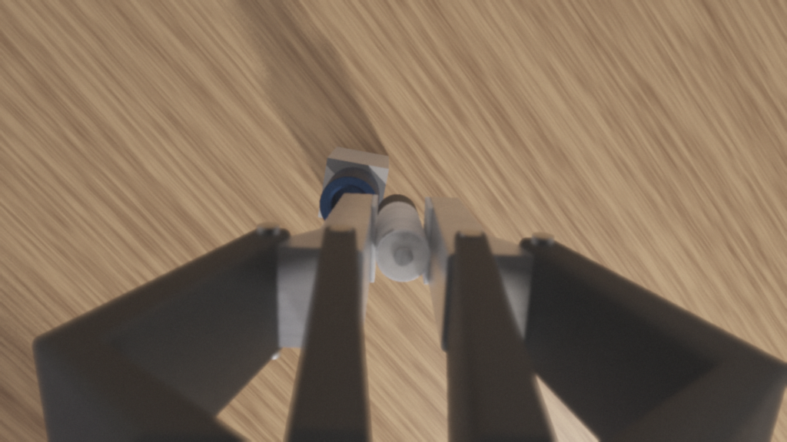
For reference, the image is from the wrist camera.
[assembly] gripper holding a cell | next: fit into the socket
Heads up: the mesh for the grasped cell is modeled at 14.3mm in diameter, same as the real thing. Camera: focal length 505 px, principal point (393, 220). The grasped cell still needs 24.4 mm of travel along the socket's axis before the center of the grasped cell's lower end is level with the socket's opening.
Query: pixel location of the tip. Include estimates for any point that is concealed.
(396, 213)
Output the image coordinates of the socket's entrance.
(348, 205)
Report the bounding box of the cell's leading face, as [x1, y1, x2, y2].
[376, 193, 416, 233]
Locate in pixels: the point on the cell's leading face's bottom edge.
(396, 233)
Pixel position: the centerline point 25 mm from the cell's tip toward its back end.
(399, 231)
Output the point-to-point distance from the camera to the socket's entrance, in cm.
20.4 cm
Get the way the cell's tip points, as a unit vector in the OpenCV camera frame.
[-0.03, -0.23, 0.97]
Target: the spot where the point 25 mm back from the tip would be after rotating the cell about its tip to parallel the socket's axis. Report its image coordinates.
(398, 233)
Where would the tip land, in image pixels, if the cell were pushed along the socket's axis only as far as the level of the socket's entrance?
(395, 199)
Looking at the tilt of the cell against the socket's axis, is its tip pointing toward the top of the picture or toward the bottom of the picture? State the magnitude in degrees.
1.2 deg down
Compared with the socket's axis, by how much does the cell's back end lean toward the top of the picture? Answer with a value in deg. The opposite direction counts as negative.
1.2
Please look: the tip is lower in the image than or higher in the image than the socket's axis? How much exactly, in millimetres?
3 mm higher
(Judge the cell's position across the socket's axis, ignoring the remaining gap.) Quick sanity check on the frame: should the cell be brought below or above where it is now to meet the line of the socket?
Below
